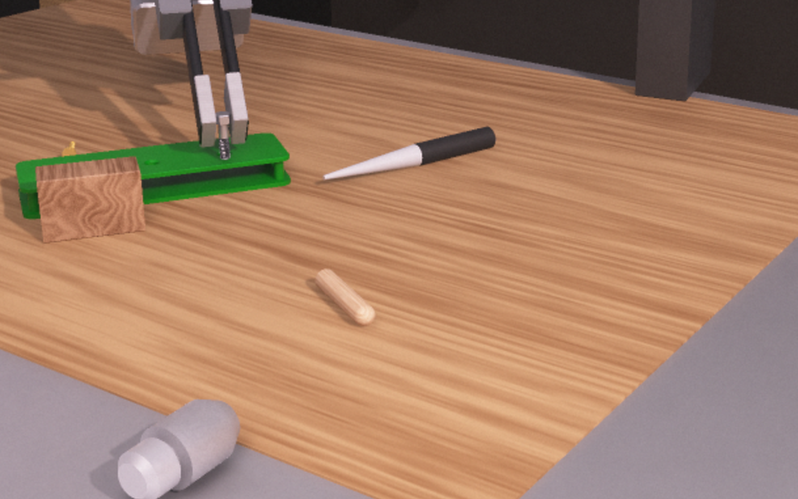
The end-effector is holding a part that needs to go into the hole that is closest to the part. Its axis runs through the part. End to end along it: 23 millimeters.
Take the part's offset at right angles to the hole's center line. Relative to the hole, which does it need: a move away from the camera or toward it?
away
